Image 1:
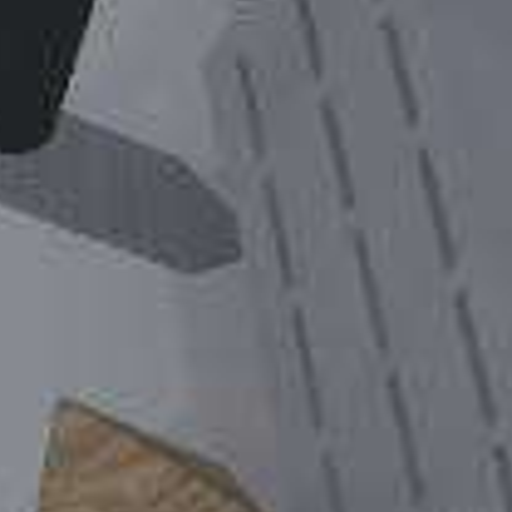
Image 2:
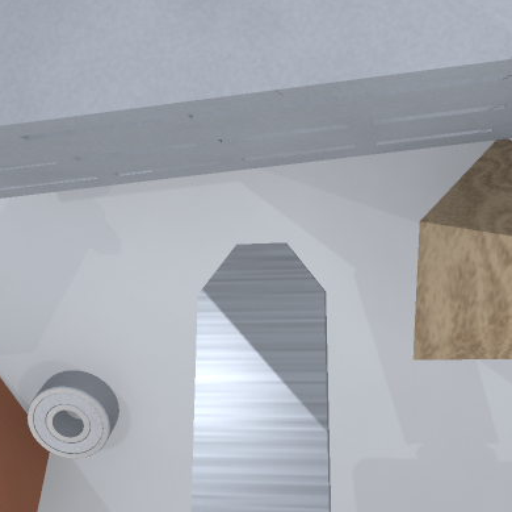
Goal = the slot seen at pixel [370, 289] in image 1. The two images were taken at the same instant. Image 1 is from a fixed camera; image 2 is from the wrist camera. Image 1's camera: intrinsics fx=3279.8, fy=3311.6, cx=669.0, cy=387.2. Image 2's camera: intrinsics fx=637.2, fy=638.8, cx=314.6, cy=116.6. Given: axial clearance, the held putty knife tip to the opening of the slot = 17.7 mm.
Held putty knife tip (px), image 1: [237, 236]
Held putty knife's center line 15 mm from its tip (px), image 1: [136, 197]
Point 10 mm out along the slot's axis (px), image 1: [306, 268]
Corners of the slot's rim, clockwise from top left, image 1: [361, 223], [390, 343], [379, 356], [351, 236]
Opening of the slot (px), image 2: [283, 133]
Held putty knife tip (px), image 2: [261, 243]
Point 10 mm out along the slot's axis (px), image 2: [287, 191]
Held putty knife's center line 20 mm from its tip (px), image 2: [261, 371]
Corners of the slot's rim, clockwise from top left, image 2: [217, 139], [346, 123], [348, 127], [222, 143]
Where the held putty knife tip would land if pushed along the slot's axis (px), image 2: [254, 141]
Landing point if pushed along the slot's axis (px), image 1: [351, 273]
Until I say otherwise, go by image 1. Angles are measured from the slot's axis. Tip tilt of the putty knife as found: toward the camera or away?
As found, the tip is tilted 3° toward the camera.
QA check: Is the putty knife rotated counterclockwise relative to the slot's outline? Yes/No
Yes
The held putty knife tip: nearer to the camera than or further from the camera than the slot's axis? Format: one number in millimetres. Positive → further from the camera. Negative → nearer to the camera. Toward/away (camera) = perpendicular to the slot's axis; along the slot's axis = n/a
6.3
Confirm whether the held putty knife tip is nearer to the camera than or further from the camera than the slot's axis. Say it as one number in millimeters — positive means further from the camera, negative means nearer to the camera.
6.3
